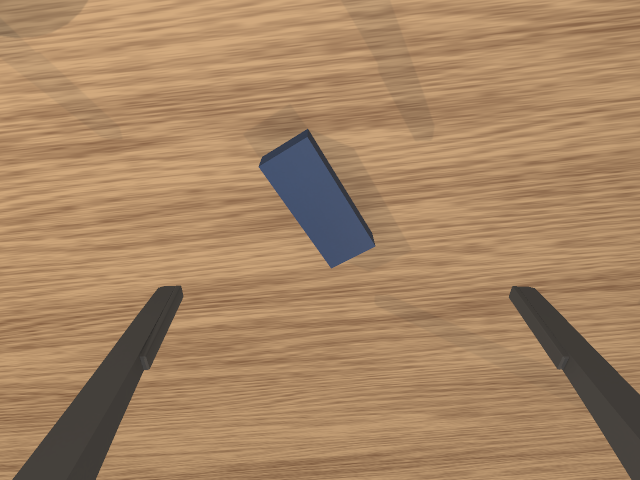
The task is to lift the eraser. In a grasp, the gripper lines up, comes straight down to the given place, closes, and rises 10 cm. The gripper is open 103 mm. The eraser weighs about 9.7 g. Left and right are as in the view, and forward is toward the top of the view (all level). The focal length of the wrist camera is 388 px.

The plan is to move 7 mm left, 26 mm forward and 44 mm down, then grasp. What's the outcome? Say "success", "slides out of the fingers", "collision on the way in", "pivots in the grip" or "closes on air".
success

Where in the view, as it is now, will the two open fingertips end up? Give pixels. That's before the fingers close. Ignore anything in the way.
[187, 163] and [459, 165]

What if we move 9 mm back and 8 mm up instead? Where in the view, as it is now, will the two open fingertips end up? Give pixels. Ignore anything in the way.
[180, 330] and [513, 330]

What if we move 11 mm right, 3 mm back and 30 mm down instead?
[235, 247] and [502, 248]

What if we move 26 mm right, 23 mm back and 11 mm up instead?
[266, 369] and [585, 369]

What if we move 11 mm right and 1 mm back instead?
[219, 293] and [544, 293]

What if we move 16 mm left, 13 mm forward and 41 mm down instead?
[167, 197] and [432, 198]
